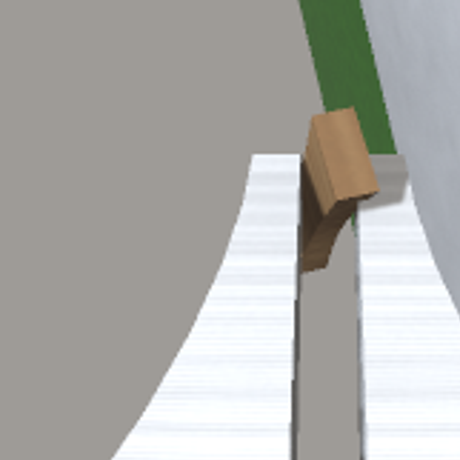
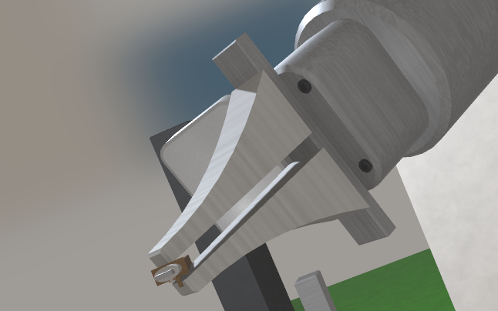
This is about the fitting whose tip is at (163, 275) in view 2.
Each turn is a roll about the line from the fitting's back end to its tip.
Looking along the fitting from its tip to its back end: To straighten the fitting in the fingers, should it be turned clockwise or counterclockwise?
Counterclockwise

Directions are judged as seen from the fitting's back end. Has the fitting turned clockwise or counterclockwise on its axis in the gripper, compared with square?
Counterclockwise

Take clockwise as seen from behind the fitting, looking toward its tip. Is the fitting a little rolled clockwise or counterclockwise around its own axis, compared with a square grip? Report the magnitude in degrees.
16.3 degrees counterclockwise
